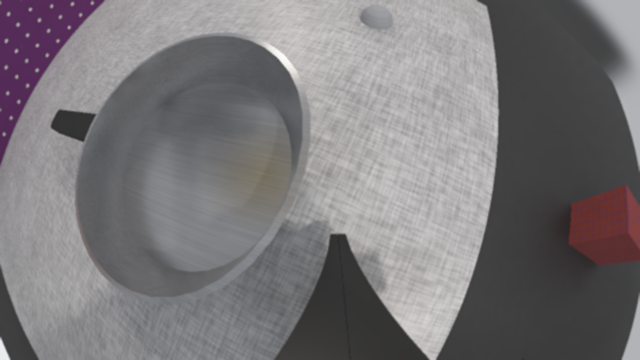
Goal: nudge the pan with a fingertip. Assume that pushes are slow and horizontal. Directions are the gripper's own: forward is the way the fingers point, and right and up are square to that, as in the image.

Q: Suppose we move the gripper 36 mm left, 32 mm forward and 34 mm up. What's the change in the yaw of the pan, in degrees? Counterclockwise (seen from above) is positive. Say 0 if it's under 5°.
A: 7

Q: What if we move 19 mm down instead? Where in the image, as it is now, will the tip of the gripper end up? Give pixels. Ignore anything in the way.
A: [336, 262]

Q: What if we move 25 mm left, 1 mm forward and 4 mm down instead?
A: [288, 239]
